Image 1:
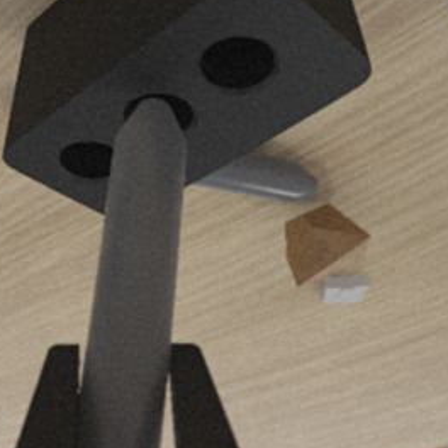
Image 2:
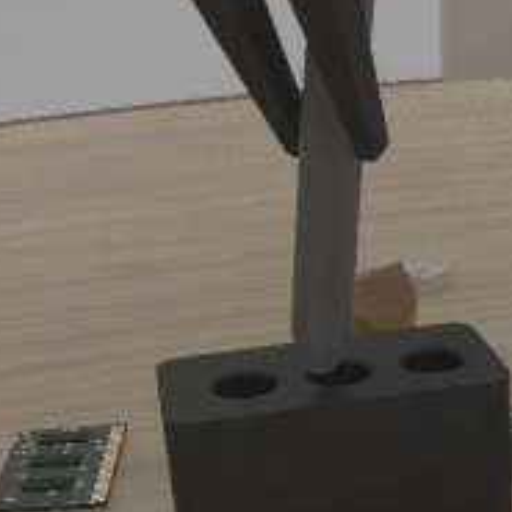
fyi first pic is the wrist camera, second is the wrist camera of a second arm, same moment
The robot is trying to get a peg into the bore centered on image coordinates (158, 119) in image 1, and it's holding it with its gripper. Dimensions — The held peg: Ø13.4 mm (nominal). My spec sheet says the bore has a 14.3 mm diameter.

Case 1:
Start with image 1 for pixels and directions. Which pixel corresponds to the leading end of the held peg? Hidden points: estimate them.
[154, 108]

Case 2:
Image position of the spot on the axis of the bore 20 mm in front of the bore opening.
[157, 202]

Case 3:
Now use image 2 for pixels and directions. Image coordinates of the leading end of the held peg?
[319, 368]

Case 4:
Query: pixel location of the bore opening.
[339, 371]

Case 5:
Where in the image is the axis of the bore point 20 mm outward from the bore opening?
[333, 286]

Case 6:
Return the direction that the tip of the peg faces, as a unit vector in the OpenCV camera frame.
[-0.09, 0.92, 0.37]

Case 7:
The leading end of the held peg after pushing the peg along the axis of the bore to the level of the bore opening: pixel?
[321, 385]

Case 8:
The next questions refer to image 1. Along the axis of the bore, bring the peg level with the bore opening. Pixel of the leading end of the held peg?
[154, 93]

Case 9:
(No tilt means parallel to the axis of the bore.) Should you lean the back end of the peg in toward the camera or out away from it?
toward

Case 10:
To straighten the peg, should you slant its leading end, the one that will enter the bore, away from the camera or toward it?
away

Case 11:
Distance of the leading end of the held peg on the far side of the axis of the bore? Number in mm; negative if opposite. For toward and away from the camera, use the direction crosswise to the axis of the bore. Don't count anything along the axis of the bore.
-8.1

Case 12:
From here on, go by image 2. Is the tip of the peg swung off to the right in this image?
No.

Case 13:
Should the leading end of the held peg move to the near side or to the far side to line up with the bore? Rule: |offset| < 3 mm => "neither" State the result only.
Far side

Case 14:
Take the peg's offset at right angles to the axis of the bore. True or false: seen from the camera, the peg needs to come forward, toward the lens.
False
